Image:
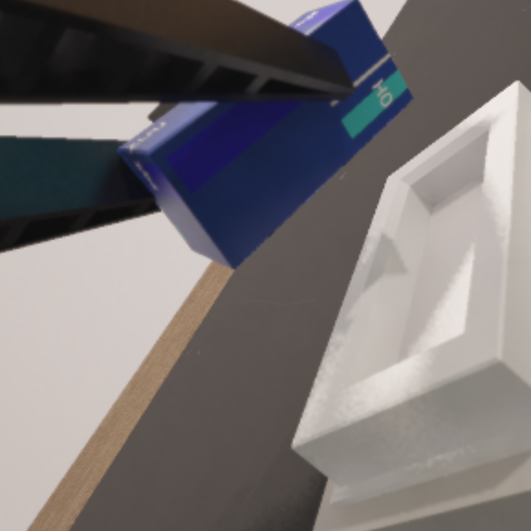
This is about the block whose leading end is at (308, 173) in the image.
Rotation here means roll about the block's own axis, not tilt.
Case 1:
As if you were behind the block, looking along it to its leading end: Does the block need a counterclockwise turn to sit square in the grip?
yes
